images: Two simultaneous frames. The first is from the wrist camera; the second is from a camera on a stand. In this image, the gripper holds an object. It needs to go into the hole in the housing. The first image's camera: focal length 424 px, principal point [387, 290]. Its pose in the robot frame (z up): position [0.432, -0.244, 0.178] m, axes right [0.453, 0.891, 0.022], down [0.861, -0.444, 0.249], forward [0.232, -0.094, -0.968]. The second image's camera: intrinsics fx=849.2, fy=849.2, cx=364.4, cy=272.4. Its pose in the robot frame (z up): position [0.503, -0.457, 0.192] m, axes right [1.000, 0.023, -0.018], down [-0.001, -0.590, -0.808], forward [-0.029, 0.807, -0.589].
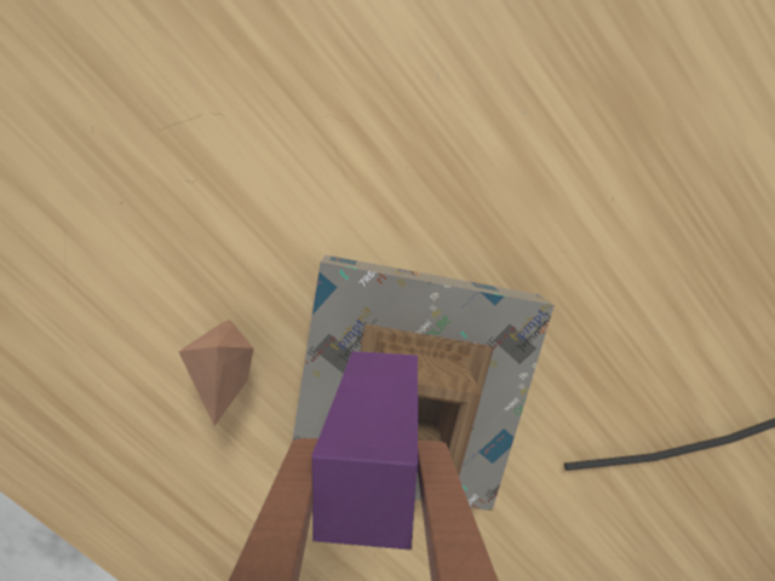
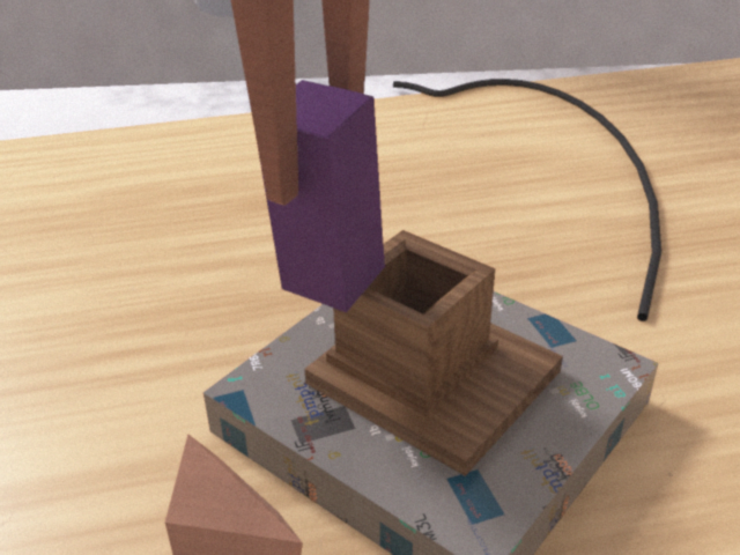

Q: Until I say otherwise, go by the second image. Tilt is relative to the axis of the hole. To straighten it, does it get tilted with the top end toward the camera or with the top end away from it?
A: Top away

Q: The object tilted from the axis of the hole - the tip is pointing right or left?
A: Right

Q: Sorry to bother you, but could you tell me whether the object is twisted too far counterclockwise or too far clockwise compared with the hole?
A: Counterclockwise

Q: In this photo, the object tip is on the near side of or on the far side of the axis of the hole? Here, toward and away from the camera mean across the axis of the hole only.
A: Near side

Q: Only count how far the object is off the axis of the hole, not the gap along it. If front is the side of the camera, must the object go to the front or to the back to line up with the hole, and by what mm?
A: To the back, 2.9 mm.

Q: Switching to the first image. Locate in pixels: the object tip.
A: [383, 382]

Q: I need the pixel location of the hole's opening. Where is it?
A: [422, 430]

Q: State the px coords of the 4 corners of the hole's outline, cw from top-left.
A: [397, 396], [461, 406], [447, 462], [385, 453]

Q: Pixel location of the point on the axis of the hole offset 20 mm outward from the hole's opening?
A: [430, 469]

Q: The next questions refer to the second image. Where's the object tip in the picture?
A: [333, 278]

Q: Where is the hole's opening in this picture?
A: [414, 274]

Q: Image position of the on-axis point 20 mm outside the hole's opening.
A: [415, 213]

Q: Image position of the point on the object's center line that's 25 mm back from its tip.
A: [325, 205]

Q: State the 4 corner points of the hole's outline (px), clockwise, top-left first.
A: [359, 278], [406, 243], [468, 270], [422, 308]

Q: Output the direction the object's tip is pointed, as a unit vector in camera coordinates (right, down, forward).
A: [0.06, 0.76, 0.65]

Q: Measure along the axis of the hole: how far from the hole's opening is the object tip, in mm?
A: 1.1 mm

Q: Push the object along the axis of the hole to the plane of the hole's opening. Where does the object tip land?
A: [334, 282]

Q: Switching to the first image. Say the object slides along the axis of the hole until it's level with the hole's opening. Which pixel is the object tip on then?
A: [383, 381]
